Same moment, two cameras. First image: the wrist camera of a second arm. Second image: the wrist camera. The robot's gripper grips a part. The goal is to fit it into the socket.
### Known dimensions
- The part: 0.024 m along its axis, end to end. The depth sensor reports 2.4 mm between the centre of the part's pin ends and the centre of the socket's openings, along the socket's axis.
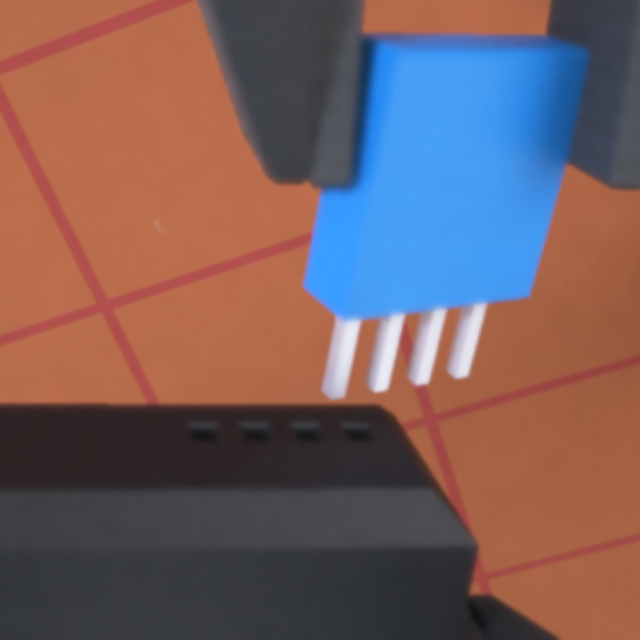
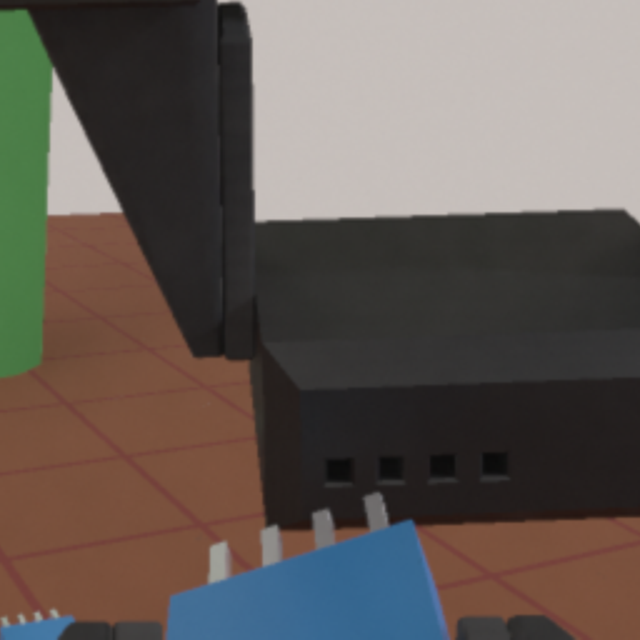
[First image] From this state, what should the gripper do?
Swing the part's rear end 3 deg to the left and 2 deg away from the viewer, pivoting on its tip. Twist it 18 deg clockwise, as seen from its rear end. Shift the part 6.9 mm to the left and 5.1 mm toward the viewer. Then slide it straight in.
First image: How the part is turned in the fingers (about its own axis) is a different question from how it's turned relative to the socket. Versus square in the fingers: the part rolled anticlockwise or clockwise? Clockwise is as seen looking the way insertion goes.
anticlockwise
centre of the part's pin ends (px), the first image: [396, 383]
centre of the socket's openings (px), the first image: [283, 432]
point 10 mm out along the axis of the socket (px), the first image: [299, 294]
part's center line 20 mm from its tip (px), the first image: [462, 104]
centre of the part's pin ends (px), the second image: [297, 526]
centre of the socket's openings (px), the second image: [417, 469]
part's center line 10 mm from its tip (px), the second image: [305, 622]
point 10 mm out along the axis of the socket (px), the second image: [449, 562]
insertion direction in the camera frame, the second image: [-0.03, -0.19, 0.98]
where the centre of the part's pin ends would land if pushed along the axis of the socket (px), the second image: [294, 505]
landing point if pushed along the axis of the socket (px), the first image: [391, 413]
